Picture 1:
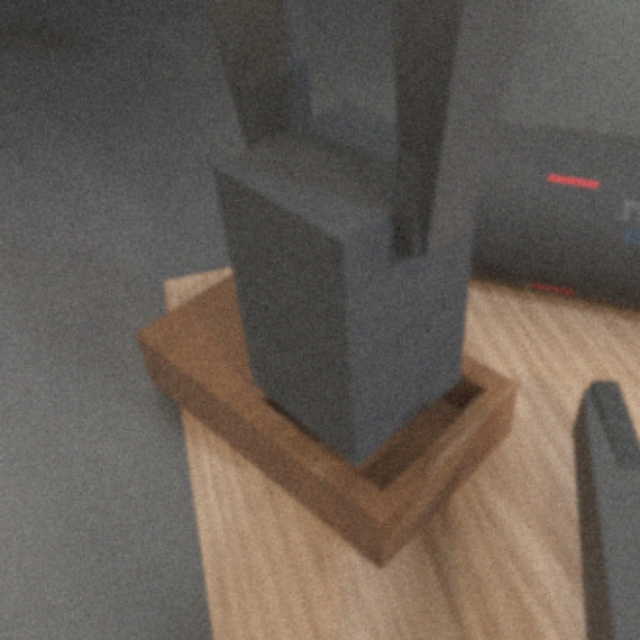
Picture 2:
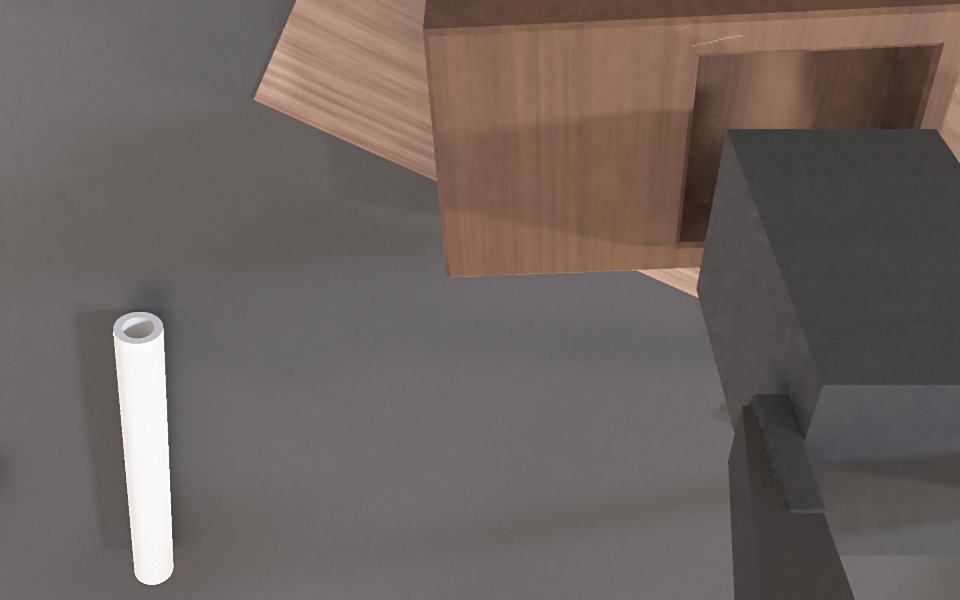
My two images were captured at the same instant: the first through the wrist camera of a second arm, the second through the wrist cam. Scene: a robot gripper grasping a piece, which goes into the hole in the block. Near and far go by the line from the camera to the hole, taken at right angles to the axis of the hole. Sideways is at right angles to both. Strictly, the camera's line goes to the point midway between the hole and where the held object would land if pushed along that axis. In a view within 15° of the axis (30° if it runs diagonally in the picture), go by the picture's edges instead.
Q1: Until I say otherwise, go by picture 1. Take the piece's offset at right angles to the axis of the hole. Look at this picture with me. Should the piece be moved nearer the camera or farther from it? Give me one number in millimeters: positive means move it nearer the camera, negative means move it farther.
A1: -5 mm

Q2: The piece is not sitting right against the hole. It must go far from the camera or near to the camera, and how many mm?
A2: Far from the camera, by 5 mm.

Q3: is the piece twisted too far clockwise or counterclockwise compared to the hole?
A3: clockwise

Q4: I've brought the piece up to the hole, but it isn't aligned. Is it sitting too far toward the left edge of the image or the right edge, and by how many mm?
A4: The left edge, 5 mm

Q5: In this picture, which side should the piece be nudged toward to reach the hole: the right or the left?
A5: It should be nudged toward the right.

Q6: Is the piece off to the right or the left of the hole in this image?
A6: The left
